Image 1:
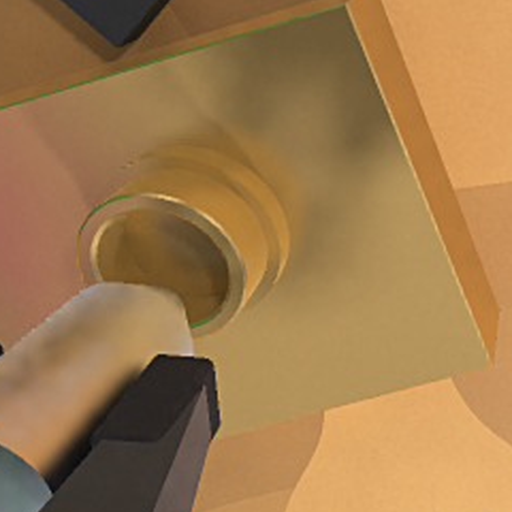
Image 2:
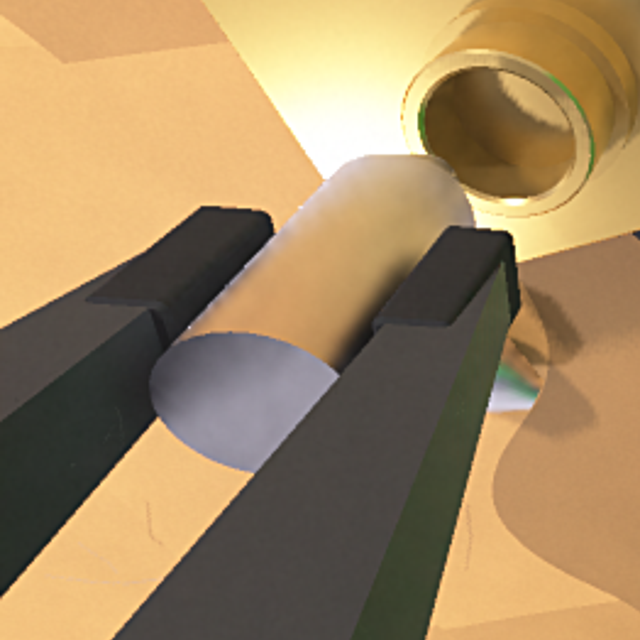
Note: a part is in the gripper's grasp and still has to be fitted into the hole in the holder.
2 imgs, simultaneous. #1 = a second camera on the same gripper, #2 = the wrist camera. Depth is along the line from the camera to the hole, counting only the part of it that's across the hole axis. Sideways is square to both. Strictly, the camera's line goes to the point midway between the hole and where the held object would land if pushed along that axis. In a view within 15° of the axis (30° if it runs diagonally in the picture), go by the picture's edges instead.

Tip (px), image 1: [162, 306]
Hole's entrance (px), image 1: [162, 271]
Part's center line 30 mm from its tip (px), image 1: [39, 427]
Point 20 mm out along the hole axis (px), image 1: [102, 335]
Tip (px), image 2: [430, 176]
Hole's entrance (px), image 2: [498, 138]
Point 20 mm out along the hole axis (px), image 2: [436, 213]
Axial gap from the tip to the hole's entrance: 11 mm
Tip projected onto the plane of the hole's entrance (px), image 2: [465, 137]
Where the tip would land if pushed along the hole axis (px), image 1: [191, 272]

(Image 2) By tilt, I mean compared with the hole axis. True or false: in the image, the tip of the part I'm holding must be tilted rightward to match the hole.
True

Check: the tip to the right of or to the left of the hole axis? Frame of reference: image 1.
Right

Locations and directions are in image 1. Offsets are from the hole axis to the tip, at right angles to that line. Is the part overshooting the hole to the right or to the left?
right
